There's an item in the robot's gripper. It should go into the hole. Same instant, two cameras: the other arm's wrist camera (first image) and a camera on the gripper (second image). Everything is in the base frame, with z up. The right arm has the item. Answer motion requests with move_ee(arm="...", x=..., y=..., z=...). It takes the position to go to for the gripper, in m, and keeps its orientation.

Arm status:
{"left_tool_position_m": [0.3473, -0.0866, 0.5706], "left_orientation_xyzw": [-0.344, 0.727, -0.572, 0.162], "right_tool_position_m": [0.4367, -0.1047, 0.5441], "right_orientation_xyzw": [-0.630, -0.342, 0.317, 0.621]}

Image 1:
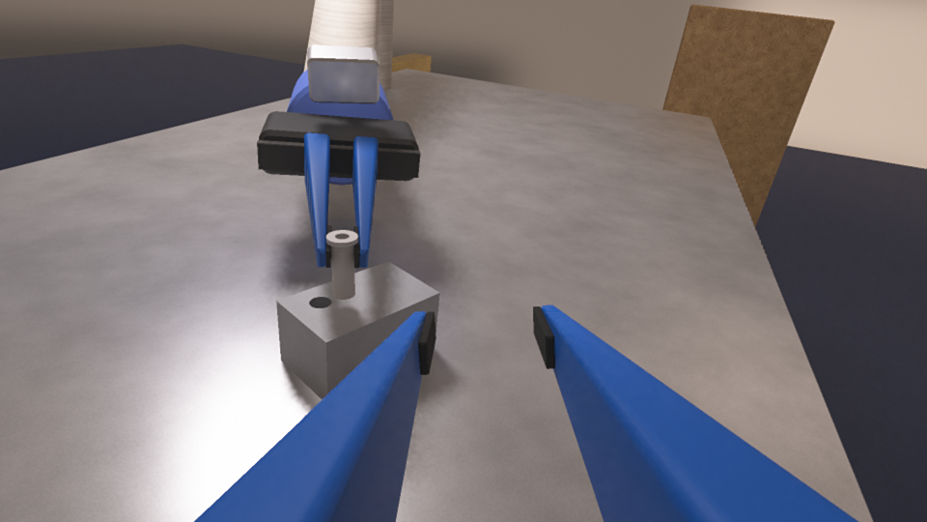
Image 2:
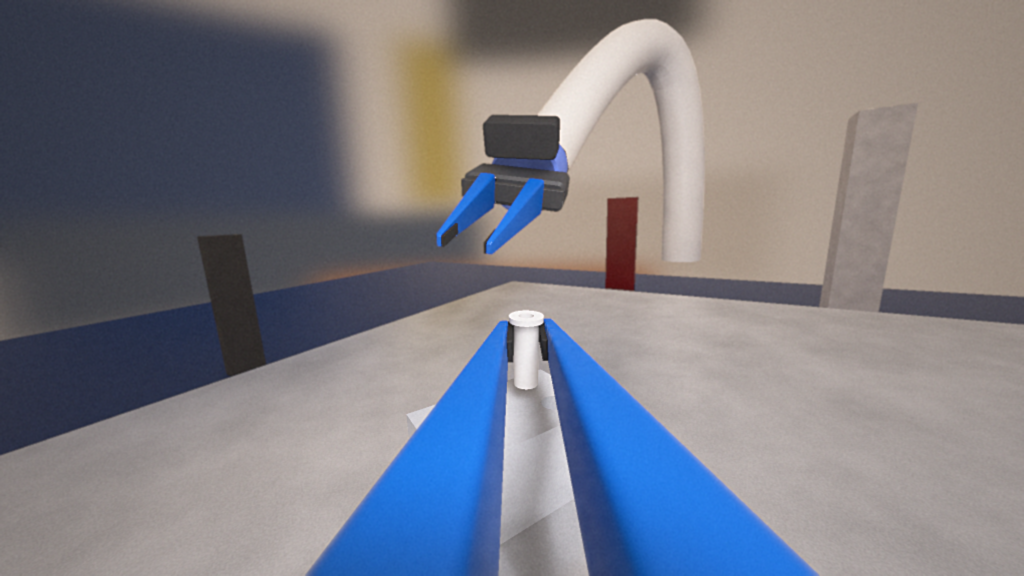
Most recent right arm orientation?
[-0.630, -0.342, 0.317, 0.621]
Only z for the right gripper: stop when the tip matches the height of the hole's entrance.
move_ee(arm="right", x=0.4367, y=-0.1047, z=0.5377)
